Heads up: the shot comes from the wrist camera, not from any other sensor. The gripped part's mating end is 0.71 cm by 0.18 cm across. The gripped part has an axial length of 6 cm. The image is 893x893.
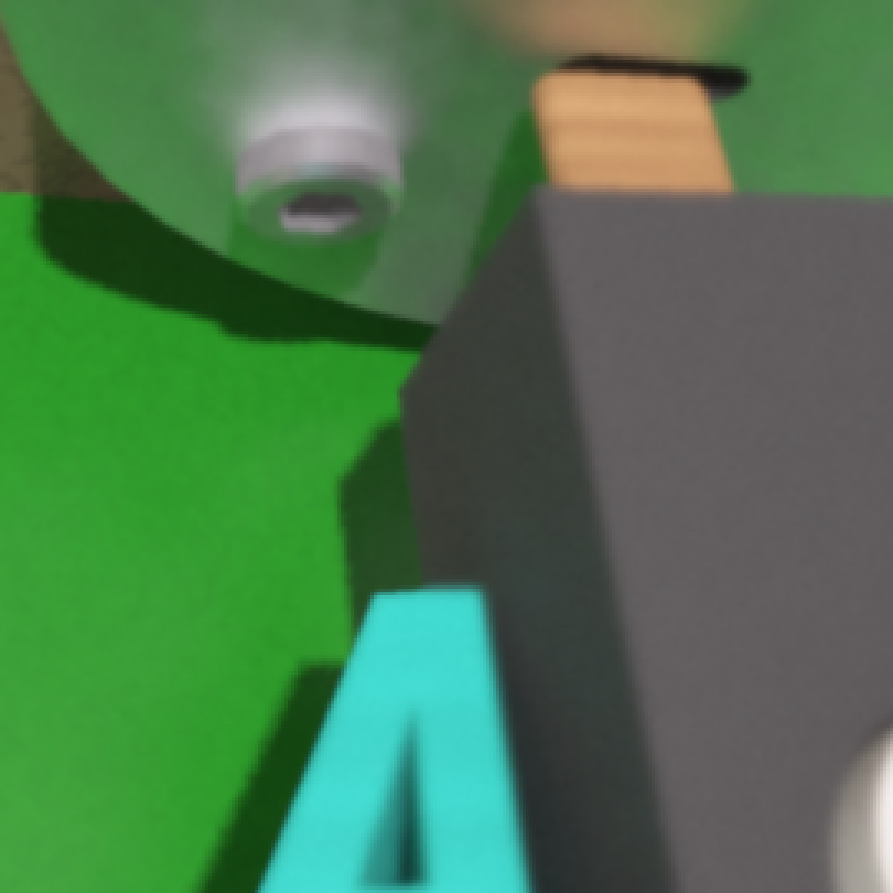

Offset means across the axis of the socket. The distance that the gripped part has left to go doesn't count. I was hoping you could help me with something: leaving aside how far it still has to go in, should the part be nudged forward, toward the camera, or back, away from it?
back
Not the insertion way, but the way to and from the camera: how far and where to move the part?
1 mm farther from the camera
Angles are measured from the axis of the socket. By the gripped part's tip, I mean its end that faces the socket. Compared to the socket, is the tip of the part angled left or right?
Left.
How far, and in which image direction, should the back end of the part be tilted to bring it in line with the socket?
3° to the left
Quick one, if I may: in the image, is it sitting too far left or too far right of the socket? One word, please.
left
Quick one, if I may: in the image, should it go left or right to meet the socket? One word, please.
right
